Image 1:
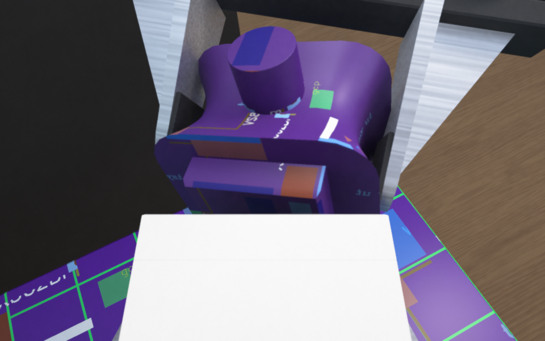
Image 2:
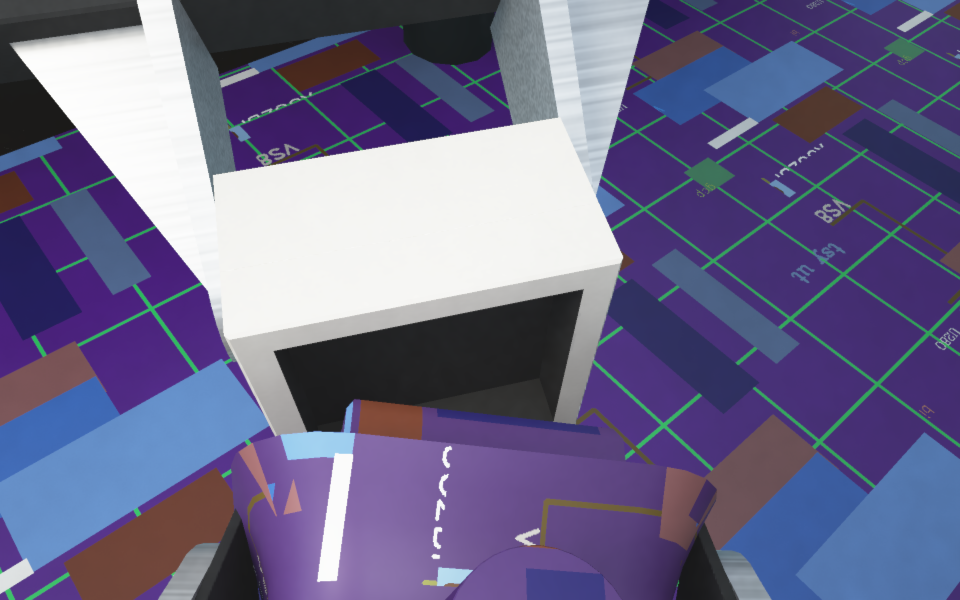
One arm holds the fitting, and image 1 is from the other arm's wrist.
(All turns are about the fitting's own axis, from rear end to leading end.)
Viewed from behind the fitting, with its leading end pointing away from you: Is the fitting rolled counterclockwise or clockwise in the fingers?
Clockwise

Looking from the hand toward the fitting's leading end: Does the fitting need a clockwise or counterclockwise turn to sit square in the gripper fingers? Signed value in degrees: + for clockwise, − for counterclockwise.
-13

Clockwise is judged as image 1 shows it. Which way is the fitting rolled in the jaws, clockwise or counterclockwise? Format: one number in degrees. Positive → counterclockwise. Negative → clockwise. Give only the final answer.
13
